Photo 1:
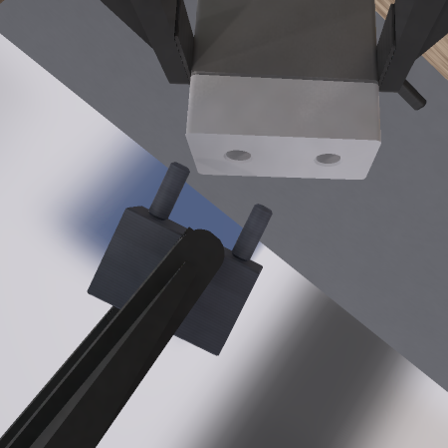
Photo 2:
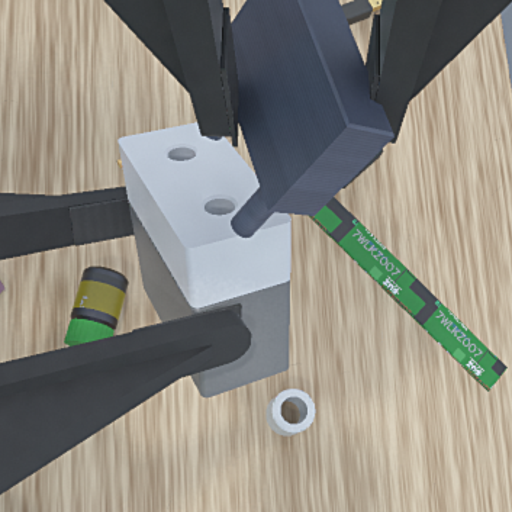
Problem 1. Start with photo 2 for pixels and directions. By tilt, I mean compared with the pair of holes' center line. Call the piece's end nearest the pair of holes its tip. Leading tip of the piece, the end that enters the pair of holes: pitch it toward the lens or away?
Toward the lens
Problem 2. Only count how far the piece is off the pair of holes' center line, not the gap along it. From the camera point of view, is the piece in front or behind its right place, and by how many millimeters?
In front, 12 mm
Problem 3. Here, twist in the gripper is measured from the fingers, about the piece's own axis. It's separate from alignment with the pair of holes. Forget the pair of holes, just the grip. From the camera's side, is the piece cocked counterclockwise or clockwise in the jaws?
counterclockwise
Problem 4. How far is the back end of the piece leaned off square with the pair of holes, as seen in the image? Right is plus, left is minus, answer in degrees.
30°
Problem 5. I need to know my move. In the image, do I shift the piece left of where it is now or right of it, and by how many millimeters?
Left of it, 4 mm
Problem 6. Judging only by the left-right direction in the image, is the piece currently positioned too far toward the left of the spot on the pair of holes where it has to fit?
No
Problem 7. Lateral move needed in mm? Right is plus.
-4 mm
